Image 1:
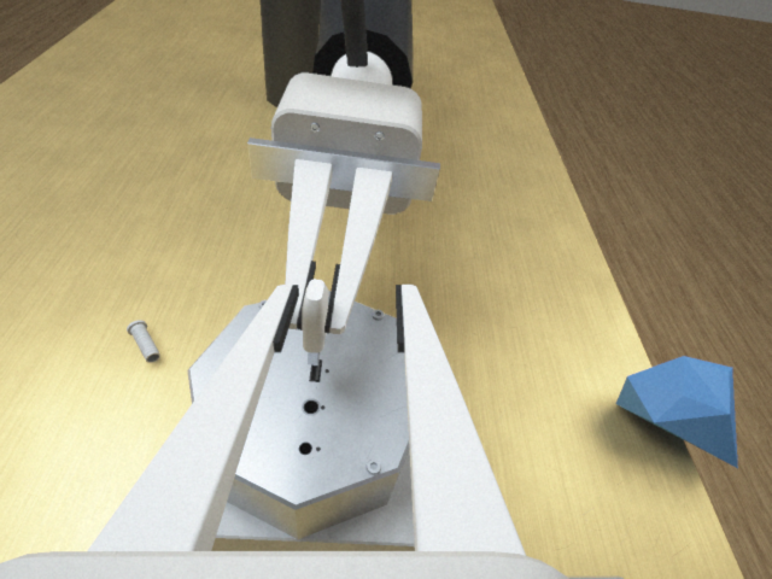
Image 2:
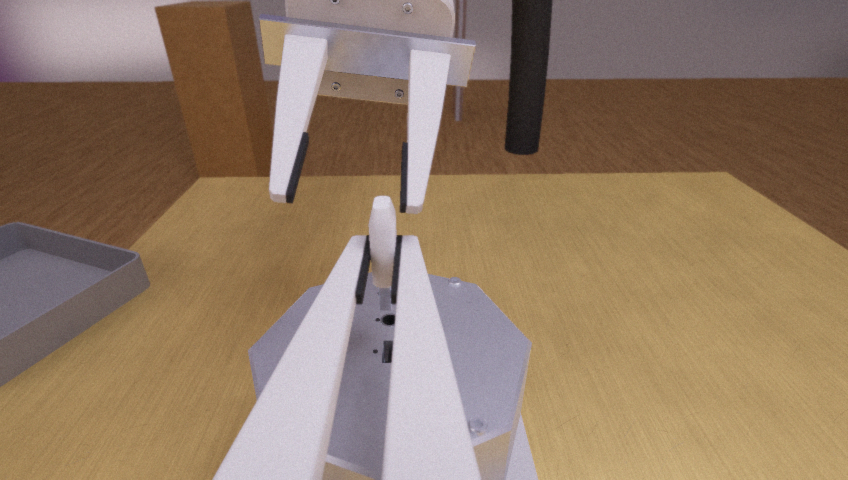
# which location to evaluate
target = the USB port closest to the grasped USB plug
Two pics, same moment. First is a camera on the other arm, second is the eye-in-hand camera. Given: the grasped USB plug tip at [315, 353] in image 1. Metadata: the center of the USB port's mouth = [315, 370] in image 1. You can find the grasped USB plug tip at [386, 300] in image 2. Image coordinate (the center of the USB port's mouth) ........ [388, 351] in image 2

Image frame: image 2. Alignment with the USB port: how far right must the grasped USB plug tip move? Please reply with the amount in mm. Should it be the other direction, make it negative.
-0.3

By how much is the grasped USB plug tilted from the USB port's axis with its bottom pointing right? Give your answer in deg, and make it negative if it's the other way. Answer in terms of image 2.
0.0

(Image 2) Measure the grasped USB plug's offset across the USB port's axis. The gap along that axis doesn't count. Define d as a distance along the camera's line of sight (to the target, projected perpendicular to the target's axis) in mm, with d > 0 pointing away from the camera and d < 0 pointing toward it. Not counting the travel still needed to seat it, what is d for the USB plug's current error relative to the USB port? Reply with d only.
5.0
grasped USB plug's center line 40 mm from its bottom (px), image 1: [315, 294]
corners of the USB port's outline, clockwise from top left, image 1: [312, 358], [322, 359], [319, 382], [308, 381]
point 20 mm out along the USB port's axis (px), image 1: [316, 346]
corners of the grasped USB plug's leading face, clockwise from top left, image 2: [382, 291], [393, 291], [391, 310], [379, 310]
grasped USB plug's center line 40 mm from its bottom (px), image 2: [381, 209]
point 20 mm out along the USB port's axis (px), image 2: [386, 312]
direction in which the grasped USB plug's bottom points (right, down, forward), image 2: [0.00, 0.86, 0.51]
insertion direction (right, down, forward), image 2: [0.00, 0.86, 0.51]
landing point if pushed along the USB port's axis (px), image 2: [388, 342]
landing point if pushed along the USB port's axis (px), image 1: [314, 379]

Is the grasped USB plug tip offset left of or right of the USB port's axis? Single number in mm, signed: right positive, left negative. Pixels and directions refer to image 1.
-0.5
